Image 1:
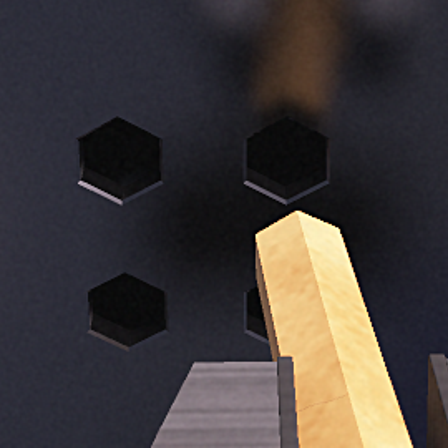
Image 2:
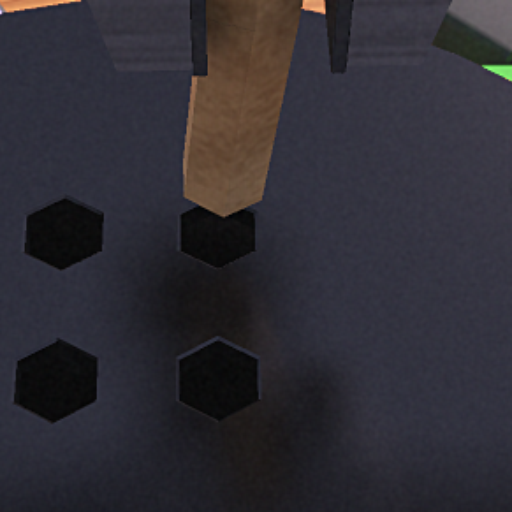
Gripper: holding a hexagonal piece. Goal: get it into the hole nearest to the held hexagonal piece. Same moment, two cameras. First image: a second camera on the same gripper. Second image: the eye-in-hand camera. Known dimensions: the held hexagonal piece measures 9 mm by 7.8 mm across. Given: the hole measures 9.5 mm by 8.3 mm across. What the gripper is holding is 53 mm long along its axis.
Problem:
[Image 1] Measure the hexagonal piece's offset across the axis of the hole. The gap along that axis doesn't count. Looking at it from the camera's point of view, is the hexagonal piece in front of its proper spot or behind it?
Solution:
behind
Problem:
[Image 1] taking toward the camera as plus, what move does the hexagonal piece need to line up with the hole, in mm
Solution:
+3 mm
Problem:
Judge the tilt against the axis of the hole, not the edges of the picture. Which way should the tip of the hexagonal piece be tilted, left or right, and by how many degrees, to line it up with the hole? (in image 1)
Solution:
Right, 6 degrees
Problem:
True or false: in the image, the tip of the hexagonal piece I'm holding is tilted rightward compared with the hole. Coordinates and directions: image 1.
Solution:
False
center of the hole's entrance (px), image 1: [286, 161]
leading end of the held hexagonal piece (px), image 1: [296, 250]
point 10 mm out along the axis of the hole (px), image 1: [290, 213]
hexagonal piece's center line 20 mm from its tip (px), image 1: [334, 394]
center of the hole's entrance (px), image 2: [217, 230]
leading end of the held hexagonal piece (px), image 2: [221, 182]
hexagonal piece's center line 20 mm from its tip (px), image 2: [244, 37]
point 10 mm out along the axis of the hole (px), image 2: [216, 173]
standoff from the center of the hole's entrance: 12 mm
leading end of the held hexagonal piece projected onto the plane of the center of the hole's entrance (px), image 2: [222, 251]
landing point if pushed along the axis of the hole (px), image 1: [291, 184]
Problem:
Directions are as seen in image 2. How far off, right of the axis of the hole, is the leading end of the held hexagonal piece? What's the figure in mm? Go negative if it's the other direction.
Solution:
1
